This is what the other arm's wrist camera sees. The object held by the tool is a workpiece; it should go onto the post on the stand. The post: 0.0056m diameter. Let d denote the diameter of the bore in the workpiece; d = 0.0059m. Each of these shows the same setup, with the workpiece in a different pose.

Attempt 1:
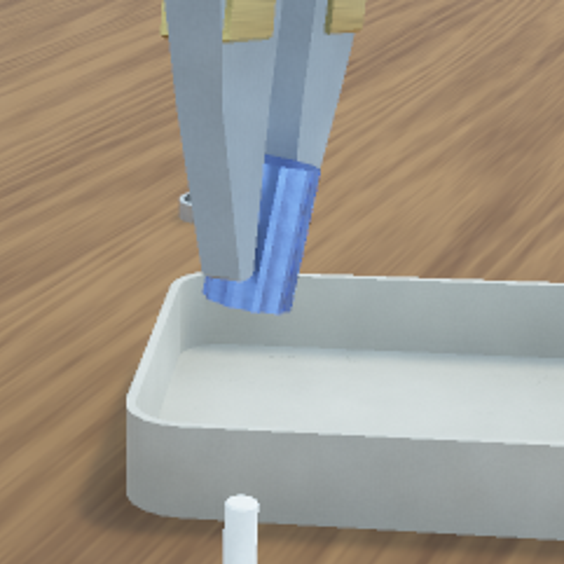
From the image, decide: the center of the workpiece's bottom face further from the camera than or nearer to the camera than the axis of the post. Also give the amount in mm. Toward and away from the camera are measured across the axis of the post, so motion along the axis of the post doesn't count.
18.0 mm further
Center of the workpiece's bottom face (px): (246, 302)

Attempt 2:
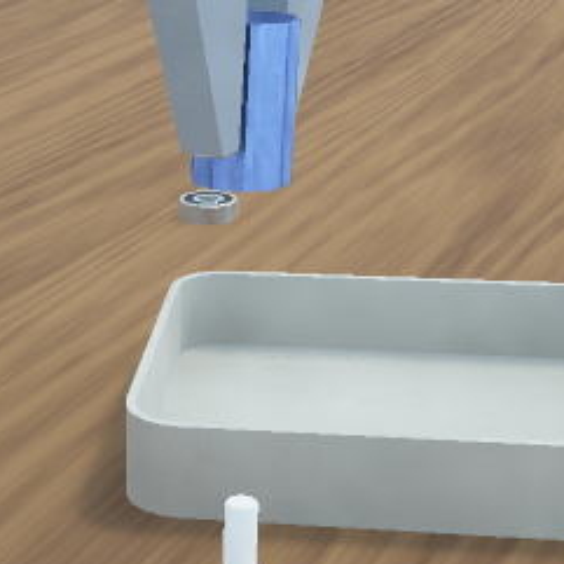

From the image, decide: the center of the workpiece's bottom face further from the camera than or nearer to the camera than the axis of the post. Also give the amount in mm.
0.8 mm further
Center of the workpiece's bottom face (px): (240, 180)

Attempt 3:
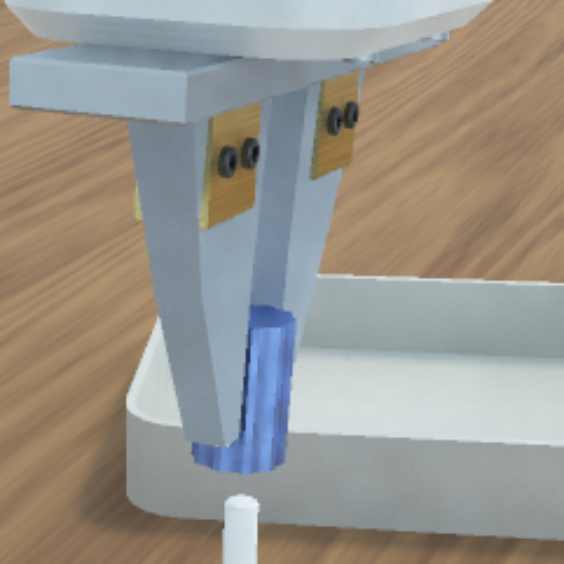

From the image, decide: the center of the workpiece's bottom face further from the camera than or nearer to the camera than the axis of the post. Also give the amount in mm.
5.0 mm nearer
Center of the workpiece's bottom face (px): (237, 457)

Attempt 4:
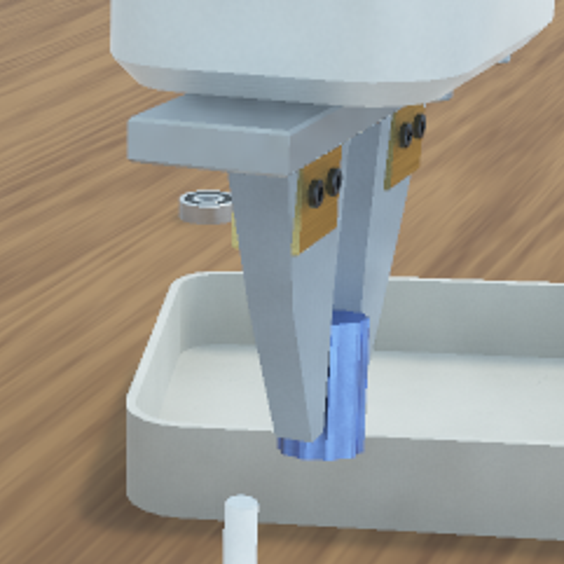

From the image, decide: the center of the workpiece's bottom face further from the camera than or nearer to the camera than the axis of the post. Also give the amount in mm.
18.8 mm further
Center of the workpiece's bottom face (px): (320, 449)
